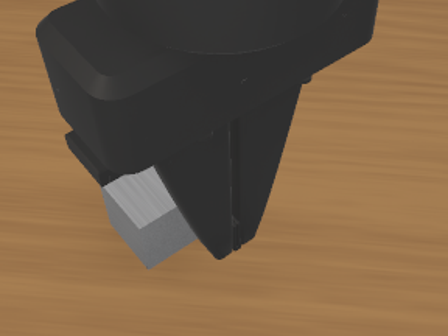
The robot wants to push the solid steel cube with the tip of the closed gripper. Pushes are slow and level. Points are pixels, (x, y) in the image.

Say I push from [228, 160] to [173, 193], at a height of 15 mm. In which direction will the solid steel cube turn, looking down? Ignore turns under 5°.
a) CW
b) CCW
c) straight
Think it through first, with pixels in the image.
In the image, it goes mostly left.
The center of mass is at [154, 207].
The push's line passes through the center of mass.
Pushing left, through the center of mass, slides it with almost no turn.
Answer: c
